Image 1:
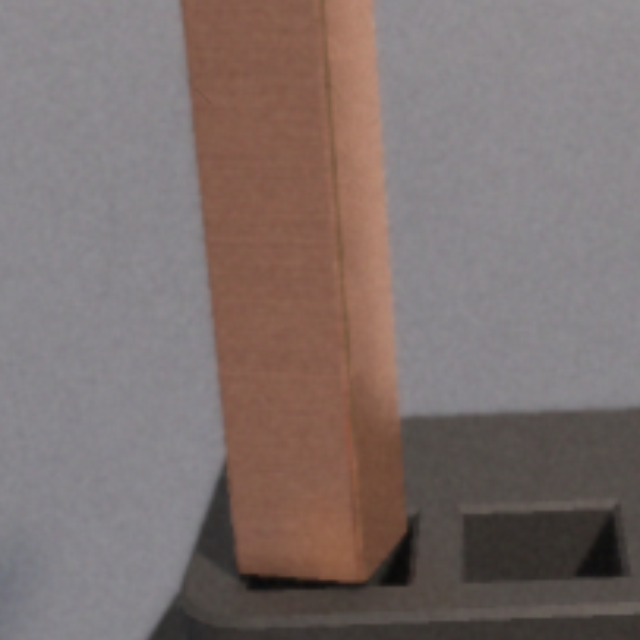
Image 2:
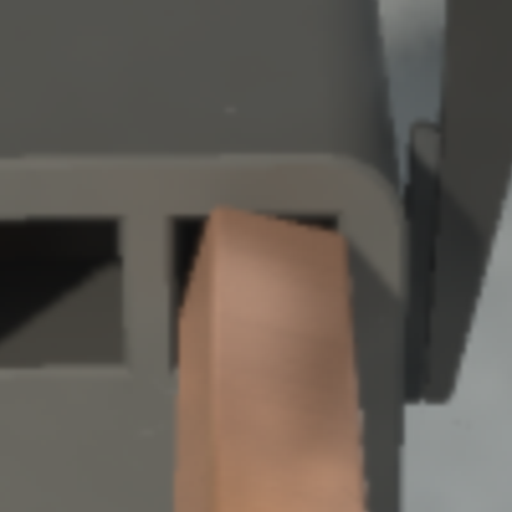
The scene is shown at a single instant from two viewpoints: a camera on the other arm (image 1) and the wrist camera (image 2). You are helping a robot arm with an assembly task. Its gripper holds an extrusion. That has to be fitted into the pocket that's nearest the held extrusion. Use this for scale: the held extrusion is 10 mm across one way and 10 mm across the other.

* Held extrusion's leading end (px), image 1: (323, 549)
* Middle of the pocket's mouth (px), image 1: (332, 547)
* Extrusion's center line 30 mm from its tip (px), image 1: (290, 145)
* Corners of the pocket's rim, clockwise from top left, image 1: (263, 515), (413, 509), (407, 581), (243, 588)
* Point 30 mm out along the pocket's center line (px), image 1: (299, 154)
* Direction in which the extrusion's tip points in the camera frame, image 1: [0.03, 0.95, 0.32]
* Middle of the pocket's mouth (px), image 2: (256, 295)
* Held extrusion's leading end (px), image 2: (263, 280)
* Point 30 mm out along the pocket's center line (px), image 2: (257, 496)
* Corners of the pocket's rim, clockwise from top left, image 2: (173, 221), (338, 219), (337, 367), (177, 369)
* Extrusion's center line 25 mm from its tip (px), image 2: (266, 466)
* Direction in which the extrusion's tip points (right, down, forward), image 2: [0.02, -0.55, 0.84]
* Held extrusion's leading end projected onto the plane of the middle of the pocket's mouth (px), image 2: (262, 277)
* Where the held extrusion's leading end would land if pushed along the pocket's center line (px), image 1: (324, 556)

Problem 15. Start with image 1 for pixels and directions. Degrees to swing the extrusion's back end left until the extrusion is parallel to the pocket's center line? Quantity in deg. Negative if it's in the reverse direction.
0

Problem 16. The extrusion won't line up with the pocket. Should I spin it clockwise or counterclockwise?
Spin it 16° counterclockwise.

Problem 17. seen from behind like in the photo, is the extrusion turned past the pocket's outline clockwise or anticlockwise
clockwise

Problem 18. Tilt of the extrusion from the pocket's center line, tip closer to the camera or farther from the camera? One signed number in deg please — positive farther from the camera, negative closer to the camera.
-4

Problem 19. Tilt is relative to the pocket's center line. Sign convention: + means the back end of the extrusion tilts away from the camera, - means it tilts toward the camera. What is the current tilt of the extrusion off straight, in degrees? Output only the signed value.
+4

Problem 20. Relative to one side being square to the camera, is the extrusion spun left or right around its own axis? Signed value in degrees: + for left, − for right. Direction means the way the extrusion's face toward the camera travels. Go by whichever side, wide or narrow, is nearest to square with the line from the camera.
23

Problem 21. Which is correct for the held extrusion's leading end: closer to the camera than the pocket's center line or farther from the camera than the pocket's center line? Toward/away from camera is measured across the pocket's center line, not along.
Closer

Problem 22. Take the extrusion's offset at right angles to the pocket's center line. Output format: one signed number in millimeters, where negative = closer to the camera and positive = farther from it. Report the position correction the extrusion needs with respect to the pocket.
1.4
